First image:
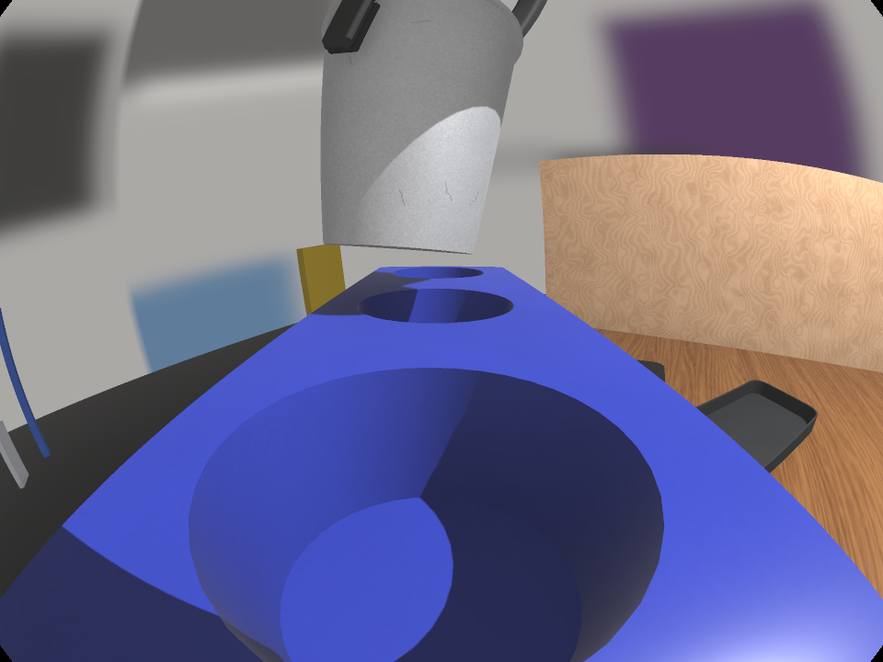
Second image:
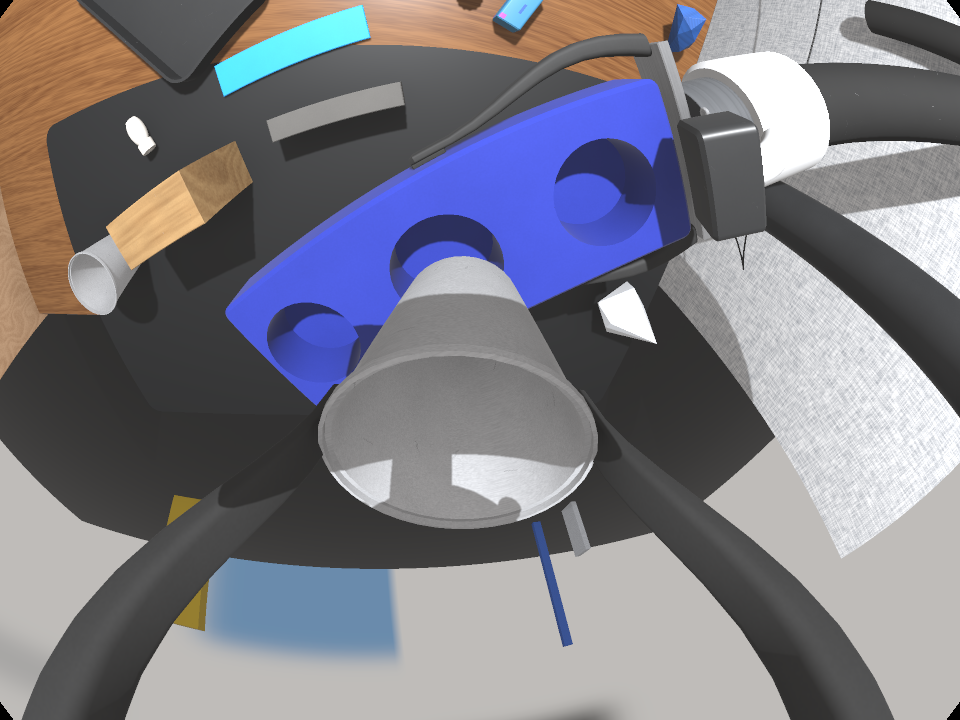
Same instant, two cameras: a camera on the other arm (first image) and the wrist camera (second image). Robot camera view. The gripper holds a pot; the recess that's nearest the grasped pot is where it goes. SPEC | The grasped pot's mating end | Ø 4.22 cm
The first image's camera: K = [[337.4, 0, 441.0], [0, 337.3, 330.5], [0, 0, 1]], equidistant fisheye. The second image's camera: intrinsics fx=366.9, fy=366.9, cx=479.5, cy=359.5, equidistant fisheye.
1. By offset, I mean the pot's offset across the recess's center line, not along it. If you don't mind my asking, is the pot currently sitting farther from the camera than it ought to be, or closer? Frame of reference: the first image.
farther
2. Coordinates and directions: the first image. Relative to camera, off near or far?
Far
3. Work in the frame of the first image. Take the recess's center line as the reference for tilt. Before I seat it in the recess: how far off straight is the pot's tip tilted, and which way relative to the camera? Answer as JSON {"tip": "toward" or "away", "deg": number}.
{"tip": "toward", "deg": 4}
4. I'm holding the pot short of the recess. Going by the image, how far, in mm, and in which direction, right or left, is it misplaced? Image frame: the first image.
10 mm, left
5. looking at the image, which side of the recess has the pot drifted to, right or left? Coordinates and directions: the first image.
left
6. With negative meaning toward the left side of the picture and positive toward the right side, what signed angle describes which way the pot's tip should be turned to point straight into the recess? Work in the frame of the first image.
+5°
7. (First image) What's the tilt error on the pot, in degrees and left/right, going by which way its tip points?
5° left
